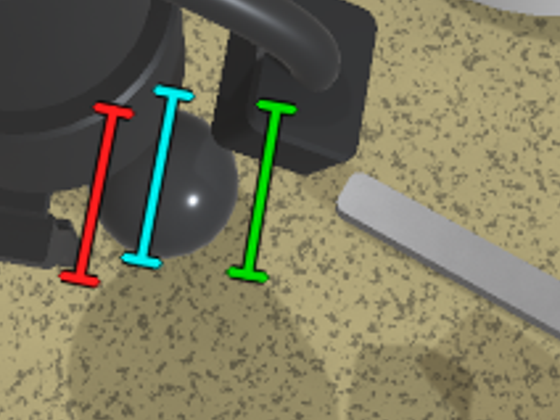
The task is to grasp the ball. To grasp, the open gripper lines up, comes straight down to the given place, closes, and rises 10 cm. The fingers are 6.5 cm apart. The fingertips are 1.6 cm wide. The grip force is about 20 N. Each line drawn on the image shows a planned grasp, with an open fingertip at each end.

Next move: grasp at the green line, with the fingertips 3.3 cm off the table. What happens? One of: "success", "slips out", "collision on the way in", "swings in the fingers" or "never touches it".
never touches it
